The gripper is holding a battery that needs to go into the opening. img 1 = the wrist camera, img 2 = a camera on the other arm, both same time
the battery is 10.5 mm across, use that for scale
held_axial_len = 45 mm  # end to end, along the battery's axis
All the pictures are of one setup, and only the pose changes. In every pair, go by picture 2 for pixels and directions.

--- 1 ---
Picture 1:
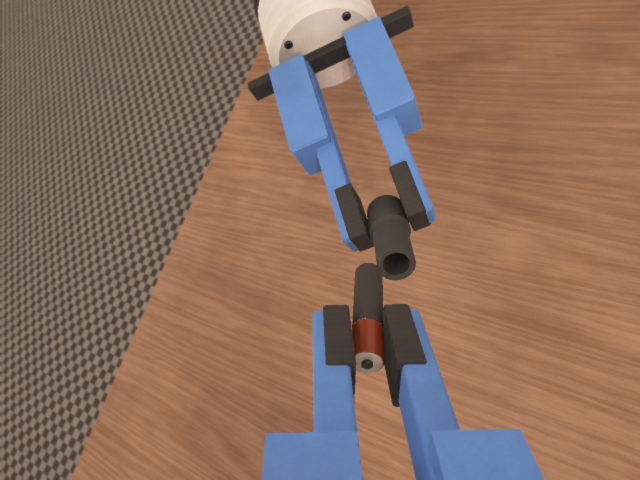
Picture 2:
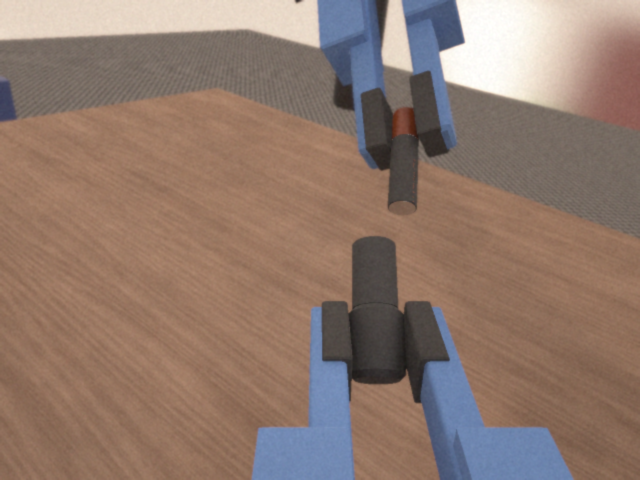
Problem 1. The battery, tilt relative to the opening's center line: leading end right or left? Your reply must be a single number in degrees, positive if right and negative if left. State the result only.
-5

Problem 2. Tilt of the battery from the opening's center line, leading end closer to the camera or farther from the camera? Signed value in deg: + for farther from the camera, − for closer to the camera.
-3

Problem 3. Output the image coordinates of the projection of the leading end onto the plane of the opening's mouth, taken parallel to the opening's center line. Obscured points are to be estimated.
(403, 235)

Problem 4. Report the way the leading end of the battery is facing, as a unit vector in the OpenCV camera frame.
[-0.12, 0.87, -0.47]

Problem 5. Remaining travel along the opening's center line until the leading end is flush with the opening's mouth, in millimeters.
11 mm

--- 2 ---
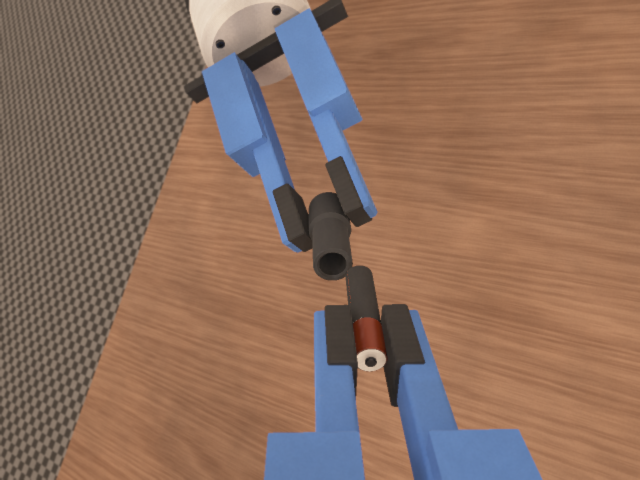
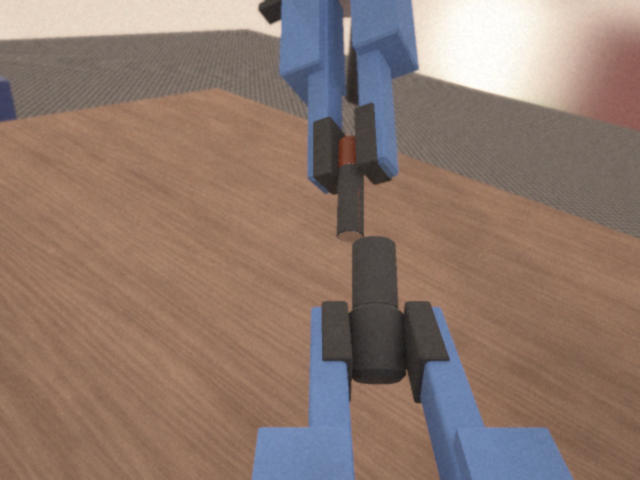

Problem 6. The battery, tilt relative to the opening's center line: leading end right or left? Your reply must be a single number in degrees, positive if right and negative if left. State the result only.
-1

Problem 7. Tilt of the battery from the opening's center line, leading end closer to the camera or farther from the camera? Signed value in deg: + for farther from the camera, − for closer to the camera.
0

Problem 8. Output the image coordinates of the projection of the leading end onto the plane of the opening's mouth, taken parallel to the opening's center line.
(350, 250)

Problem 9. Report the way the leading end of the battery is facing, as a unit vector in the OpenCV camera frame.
[-0.04, 0.90, -0.43]

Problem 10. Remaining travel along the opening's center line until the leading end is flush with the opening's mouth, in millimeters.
6 mm

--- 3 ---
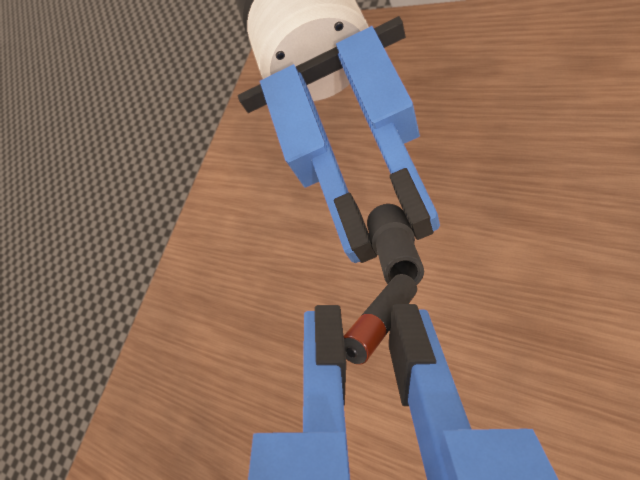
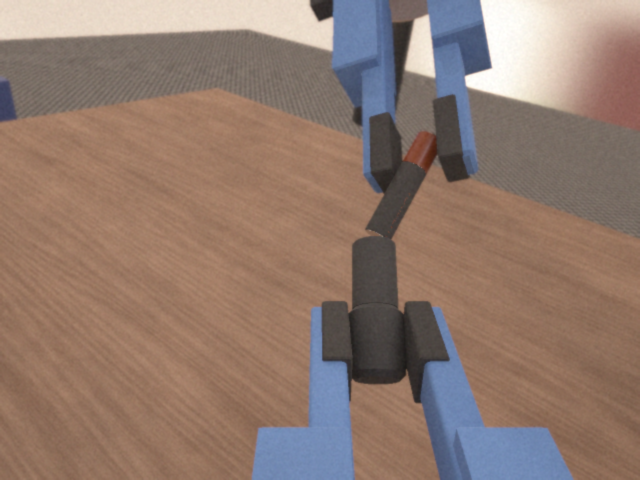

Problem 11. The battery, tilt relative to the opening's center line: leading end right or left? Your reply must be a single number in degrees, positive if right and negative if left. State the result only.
-29

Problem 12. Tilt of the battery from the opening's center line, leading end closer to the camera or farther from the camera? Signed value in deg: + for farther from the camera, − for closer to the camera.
12

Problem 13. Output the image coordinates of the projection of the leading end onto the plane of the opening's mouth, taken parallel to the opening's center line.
(377, 247)

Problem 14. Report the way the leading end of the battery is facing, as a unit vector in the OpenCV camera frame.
[-0.49, 0.86, -0.16]

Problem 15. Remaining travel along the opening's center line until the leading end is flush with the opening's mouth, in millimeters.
5 mm

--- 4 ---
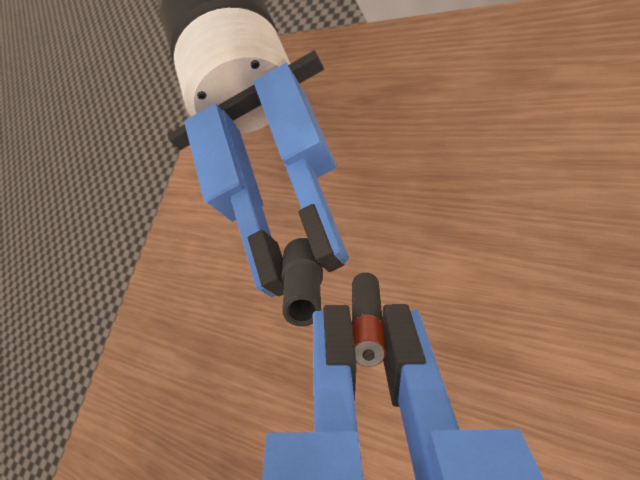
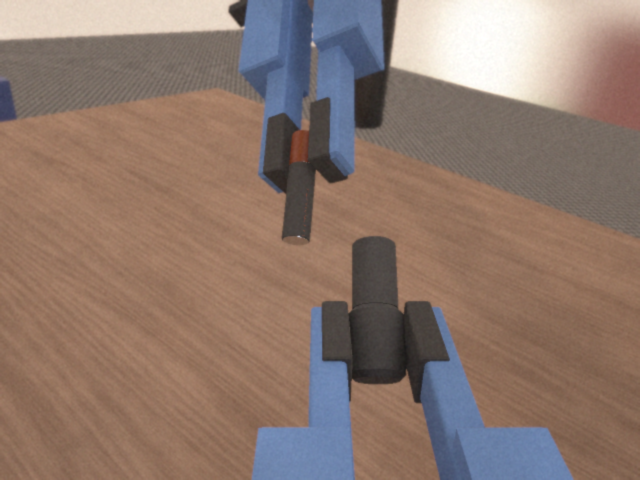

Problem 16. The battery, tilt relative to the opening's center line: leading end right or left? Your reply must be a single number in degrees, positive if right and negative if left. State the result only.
-3

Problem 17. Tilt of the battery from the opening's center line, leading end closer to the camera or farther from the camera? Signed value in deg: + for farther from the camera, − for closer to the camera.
6

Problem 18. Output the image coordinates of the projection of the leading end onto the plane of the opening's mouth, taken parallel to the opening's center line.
(295, 242)

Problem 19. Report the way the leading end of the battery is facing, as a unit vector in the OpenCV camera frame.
[-0.07, 0.94, -0.34]

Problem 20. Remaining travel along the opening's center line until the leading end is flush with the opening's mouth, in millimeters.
1 mm
